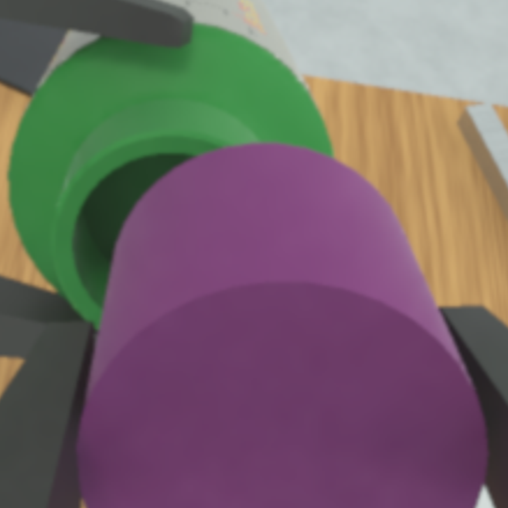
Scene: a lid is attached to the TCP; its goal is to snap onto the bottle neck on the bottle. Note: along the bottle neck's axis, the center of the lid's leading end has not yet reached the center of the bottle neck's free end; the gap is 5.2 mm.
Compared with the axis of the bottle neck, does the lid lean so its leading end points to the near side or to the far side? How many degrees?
2.4° to the near side
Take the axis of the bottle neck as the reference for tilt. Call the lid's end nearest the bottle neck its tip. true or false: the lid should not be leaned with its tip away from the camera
false
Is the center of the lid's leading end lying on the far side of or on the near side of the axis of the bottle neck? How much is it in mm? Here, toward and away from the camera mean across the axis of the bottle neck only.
2.4 mm to the far side
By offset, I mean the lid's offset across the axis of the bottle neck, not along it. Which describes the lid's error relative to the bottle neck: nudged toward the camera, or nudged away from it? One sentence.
It's nudged away from the camera.
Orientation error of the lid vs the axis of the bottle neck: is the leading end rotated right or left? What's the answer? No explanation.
Right
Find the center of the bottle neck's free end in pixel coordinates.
(171, 246)
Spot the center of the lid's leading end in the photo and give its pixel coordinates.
(261, 281)
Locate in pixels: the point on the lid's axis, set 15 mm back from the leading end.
(270, 364)
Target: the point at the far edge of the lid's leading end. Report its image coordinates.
(270, 409)
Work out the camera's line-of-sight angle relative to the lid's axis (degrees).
28.6
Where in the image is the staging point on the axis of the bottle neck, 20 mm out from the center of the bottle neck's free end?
(169, 340)
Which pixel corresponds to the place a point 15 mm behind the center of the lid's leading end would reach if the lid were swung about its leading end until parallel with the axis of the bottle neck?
(275, 357)
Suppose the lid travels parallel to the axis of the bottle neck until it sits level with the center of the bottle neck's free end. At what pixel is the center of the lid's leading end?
(257, 260)
